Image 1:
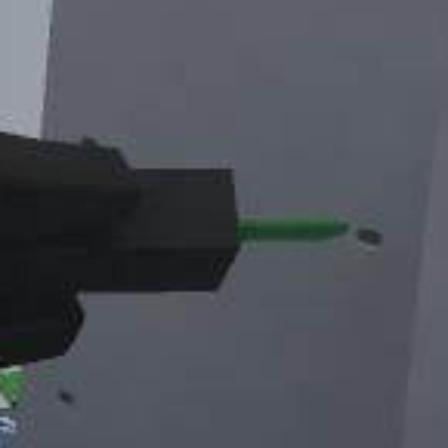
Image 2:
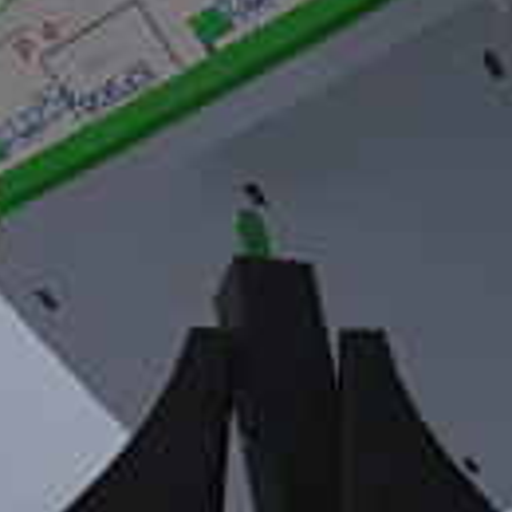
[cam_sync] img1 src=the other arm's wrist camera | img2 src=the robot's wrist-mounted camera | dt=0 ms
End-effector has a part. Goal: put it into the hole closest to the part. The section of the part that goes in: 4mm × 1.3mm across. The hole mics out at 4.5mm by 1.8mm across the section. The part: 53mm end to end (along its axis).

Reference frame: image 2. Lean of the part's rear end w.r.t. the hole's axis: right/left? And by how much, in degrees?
11 degrees right
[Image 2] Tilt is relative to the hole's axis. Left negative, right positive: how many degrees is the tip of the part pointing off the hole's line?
-11°
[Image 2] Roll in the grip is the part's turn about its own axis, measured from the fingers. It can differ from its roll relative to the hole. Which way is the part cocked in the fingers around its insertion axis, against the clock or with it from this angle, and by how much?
With the clock, 20°
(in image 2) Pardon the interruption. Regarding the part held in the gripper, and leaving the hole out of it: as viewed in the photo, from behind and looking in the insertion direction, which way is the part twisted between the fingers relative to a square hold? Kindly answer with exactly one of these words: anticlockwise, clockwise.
clockwise
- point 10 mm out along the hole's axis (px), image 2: [252, 233]
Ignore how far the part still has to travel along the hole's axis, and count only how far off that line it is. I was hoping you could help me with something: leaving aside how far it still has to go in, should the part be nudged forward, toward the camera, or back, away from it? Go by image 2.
forward
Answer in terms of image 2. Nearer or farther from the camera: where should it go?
nearer
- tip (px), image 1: [346, 229]
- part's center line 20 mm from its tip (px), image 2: [270, 320]
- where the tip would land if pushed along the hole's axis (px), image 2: [249, 199]
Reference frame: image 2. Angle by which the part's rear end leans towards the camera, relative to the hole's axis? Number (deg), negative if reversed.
-13
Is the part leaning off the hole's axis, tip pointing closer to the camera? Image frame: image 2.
yes
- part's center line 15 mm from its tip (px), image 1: [207, 230]
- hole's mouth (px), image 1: [368, 238]
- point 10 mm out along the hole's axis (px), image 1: [292, 243]
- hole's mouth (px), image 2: [255, 194]
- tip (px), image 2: [248, 210]
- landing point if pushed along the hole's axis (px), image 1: [369, 227]
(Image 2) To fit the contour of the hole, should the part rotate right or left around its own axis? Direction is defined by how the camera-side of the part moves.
right
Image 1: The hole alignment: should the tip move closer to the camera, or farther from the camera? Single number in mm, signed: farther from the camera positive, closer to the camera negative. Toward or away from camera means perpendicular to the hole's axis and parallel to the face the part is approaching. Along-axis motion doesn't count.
0.2
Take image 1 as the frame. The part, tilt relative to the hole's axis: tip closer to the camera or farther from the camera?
closer
